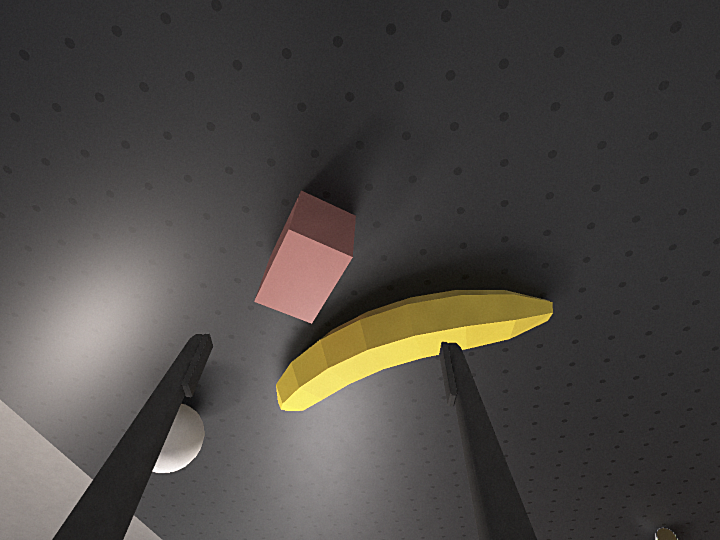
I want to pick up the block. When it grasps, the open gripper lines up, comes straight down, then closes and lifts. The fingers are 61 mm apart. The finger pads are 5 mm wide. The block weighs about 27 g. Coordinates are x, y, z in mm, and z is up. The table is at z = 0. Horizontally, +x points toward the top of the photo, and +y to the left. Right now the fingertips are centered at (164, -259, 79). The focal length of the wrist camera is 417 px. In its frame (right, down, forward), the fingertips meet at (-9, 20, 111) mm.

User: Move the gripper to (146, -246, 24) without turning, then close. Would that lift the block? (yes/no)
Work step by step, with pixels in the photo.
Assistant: Open fingertips: (232, 268) and (384, 273)
Their height above the table: 24 mm
Way in: clear.
The fingers overlap it by 7 mm from their tips.
Width at the pads: 29 mm
Once gripped, the pads press on it about 25° from head-on.
Weight: about 27 g
Center of mass: (306, 257), 0 mm horizontally from the middle of where it's gripped
The pads can hold that.
Answer: yes

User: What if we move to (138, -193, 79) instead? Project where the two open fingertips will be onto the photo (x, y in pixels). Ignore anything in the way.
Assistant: (19, 392) and (216, 399)

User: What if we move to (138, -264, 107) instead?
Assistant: (219, 490) and (463, 499)

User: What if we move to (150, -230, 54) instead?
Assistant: (159, 310) and (339, 316)

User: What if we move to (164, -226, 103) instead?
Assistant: (35, 411) and (305, 421)

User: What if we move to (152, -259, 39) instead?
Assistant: (253, 280) and (422, 285)

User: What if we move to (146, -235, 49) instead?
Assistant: (183, 309) and (356, 315)
